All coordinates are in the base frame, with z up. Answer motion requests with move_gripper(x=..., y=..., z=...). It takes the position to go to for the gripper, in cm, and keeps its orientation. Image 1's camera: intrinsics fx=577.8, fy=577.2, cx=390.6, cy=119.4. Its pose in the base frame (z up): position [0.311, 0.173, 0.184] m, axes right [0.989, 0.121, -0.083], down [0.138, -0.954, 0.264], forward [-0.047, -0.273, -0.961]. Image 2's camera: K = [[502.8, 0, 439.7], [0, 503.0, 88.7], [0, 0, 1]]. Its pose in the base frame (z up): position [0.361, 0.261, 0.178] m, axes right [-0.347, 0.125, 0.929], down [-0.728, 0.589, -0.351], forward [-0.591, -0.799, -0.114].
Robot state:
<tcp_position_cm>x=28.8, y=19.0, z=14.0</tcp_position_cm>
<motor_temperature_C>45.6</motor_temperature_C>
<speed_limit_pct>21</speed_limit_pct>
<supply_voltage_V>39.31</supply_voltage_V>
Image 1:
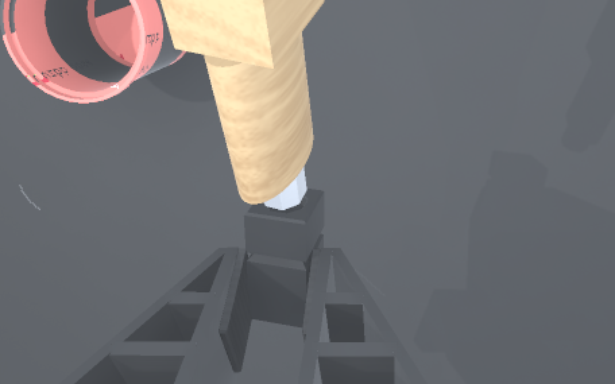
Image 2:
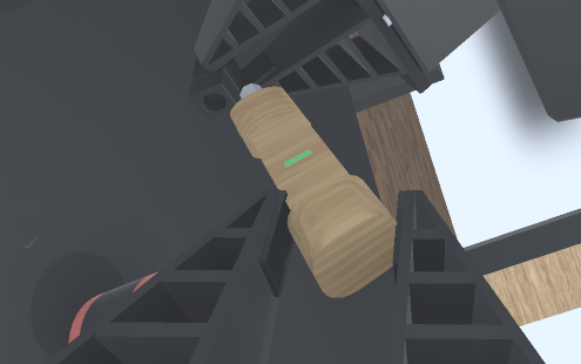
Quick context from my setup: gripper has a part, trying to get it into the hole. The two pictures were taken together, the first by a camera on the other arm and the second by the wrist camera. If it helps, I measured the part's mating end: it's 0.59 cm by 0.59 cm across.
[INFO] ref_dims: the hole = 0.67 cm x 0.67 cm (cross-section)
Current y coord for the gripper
19.0 cm
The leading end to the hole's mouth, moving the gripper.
move_gripper(x=28.5, y=18.1, z=12.3)
